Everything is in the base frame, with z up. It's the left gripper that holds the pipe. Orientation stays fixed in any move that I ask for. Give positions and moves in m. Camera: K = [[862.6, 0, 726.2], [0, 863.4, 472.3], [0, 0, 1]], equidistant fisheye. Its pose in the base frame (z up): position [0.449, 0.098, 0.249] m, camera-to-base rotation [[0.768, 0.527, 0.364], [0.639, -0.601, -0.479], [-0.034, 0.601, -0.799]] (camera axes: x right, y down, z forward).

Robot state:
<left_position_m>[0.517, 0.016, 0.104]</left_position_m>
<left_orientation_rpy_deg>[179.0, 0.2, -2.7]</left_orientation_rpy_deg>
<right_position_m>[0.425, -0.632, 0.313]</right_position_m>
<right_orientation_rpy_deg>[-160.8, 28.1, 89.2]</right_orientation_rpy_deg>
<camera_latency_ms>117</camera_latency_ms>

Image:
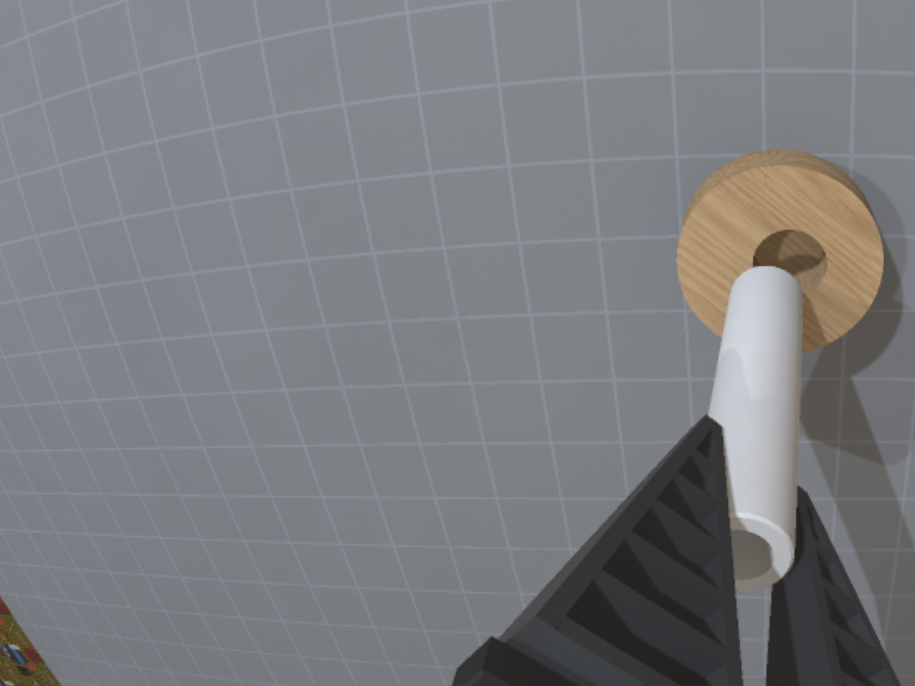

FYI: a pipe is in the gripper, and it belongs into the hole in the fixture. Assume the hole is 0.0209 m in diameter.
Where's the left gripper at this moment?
[0.517, 0.016, 0.104]
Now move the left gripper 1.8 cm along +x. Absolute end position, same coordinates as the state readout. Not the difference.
[0.535, 0.016, 0.104]
